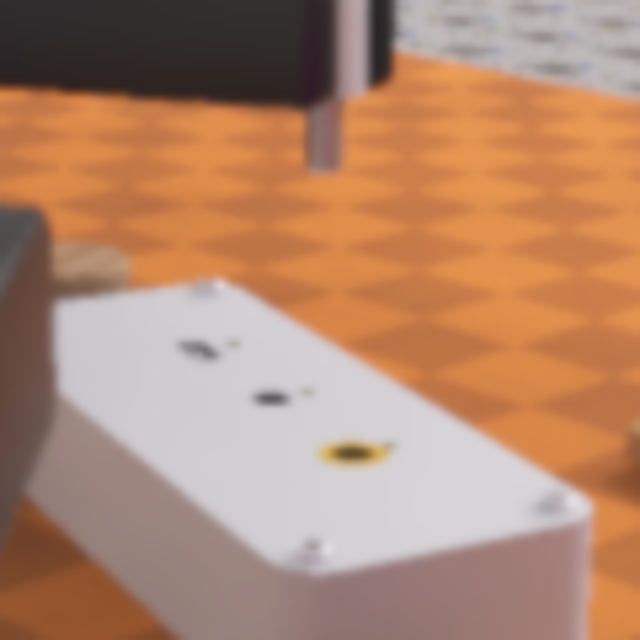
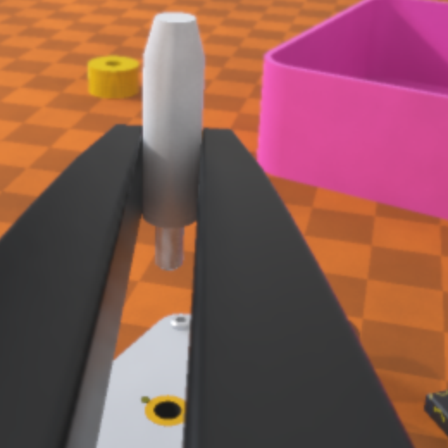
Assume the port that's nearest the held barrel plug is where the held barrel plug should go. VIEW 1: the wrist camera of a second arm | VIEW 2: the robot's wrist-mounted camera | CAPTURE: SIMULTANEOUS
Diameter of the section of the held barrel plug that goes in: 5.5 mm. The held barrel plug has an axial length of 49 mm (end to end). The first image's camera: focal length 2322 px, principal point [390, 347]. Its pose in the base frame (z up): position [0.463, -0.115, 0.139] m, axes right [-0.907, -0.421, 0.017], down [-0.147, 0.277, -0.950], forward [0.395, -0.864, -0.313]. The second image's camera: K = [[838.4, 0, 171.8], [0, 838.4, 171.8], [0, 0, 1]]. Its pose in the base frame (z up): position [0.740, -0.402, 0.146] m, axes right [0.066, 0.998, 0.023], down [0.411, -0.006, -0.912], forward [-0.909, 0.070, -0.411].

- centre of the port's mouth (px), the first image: [352, 453]
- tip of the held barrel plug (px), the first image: [324, 170]
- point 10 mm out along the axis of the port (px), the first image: [353, 386]
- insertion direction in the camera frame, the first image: [-0.02, 0.95, 0.31]
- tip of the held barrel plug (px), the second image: [168, 265]
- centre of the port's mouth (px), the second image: [167, 410]
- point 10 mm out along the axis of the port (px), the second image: [168, 373]
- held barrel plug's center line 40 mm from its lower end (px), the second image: [174, 67]
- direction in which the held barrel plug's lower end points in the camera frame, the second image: [-0.02, 0.91, 0.41]
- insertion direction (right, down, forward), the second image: [-0.02, 0.91, 0.41]
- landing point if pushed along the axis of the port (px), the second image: [164, 426]
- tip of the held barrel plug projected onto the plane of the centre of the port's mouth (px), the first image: [322, 445]

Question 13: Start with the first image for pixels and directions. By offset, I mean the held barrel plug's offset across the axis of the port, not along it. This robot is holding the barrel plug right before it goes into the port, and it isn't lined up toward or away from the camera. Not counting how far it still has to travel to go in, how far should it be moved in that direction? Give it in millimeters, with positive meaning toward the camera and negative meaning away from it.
+3.2 mm

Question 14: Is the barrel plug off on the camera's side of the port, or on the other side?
the other side
